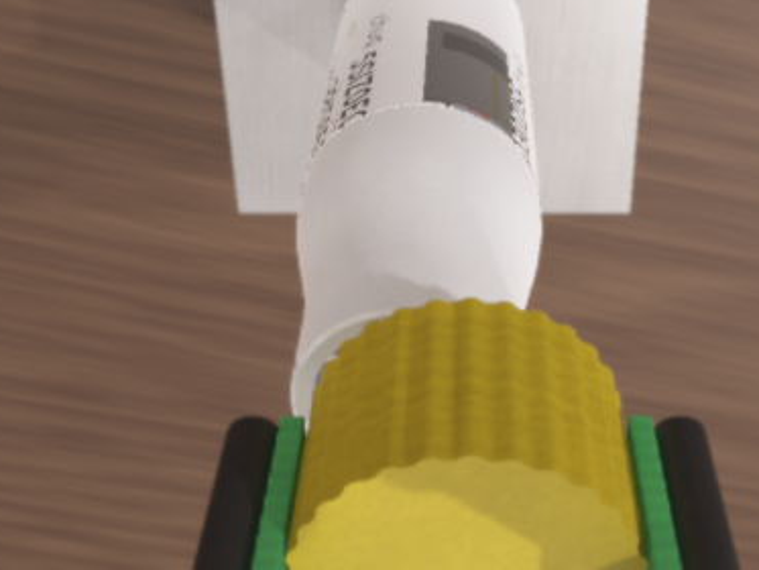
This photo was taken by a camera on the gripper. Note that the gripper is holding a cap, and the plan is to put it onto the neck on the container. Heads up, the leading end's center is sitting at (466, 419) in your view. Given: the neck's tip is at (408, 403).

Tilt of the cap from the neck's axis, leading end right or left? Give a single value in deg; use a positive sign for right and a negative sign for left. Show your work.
Leading end at (466, 419)
10 mm back along its center line: (466, 499)
If it were straight, that would be at (466, 499)
The difference has a component of 0.0 px left
At about 10.88 px/mm, that's 0.0 / 10.88 = 0.0 mm
Its rear end leans asin(0.0 / 10) = 0° that way
Final answer: 0
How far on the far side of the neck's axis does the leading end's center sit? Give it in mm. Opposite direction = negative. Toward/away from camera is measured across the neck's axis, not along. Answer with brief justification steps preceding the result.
Leading end at (466, 419), neck at (408, 403)
Gap along the axis ≈ 6.0 mm
Pushed straight on, it lands at (466, 376)
Its miss has a component of 28.2 px towards the camera
Scale that way ≈ 7.15 px/mm
Offset = 28.2 / 7.15 = 3.9 mm
Final answer: -3.9
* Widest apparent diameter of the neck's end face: 227 px
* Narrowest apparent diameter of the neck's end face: 169 px
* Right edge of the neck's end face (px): (521, 406)
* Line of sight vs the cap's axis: 45°
